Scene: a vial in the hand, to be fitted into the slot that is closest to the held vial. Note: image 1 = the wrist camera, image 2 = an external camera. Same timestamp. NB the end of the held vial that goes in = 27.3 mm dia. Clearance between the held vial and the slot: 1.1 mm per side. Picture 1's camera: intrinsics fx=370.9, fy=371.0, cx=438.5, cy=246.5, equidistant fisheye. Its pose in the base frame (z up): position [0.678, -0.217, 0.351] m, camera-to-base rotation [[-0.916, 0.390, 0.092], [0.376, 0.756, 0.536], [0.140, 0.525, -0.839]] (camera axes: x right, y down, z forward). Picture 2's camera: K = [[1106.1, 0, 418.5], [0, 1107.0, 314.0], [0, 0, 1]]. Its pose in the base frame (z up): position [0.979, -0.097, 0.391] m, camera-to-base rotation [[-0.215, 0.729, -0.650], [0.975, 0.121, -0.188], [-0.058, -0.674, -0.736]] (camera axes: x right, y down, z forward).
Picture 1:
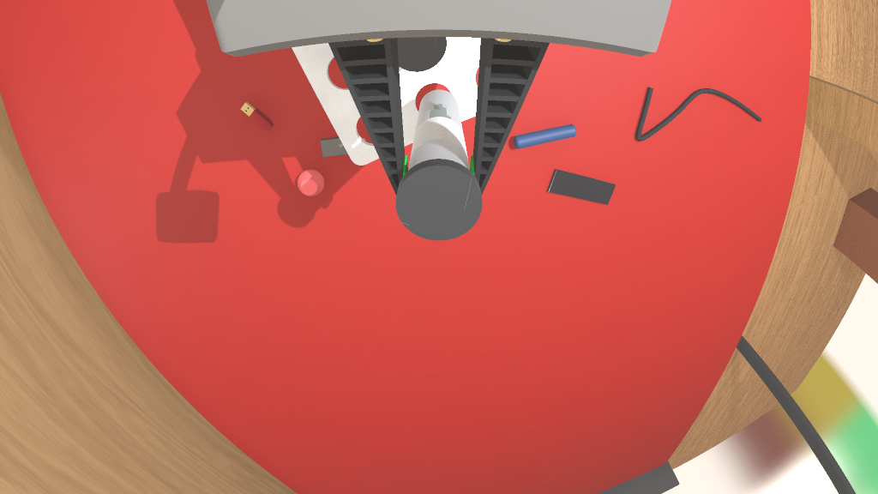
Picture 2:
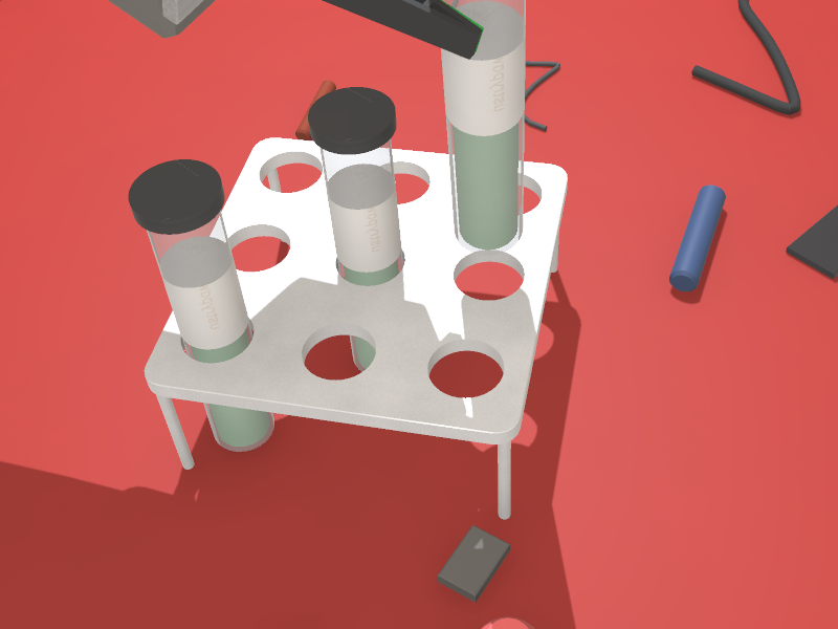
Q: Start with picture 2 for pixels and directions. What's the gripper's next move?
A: Swing the vial's back end 9° to the far side, pivoting on its tip. Then guide it straight in.
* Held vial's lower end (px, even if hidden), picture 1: [438, 107]
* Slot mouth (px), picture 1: [434, 101]
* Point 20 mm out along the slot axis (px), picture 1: [437, 106]
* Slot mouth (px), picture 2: [488, 274]
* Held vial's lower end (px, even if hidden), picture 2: [488, 229]
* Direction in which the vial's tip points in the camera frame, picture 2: [0.07, 0.55, 0.83]
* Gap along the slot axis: 25.8 mm
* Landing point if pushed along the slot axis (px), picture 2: [489, 274]
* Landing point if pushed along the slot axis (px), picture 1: [434, 101]

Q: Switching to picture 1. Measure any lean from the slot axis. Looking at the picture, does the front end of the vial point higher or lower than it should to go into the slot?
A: higher
